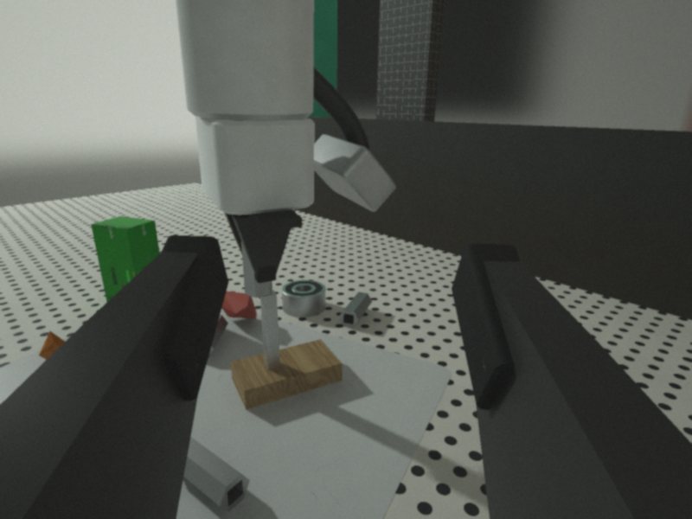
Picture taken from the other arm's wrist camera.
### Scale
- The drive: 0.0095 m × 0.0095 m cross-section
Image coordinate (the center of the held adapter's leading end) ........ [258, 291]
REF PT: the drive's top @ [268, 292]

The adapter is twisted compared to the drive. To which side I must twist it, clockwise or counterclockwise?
Clockwise
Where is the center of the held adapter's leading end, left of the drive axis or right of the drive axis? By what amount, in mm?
left, 6.3 mm
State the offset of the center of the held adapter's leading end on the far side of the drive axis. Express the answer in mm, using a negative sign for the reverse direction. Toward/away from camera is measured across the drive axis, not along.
+1.9
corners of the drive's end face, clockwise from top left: [259, 291], [272, 289], [277, 294], [263, 296]
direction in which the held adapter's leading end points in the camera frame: [-0.03, 0.92, 0.39]
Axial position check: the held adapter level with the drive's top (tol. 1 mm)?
yes
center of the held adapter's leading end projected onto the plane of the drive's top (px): [258, 292]
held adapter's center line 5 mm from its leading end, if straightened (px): [258, 284]
